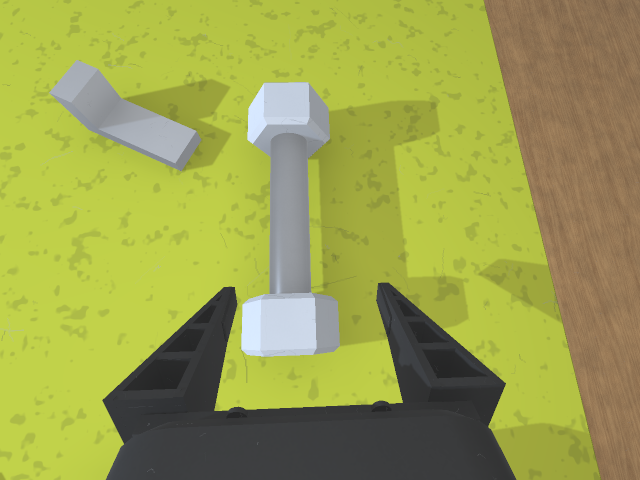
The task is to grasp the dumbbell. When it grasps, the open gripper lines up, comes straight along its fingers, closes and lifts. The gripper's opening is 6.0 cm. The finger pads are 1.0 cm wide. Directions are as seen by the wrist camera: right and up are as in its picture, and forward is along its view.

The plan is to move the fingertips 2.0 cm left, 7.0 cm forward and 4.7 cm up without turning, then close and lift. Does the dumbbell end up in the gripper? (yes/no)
yes

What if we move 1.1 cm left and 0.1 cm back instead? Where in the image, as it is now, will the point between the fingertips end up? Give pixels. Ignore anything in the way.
(282, 294)

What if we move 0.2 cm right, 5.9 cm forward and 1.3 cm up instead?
(314, 256)

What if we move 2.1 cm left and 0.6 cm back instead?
(255, 296)

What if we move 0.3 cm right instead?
(314, 293)
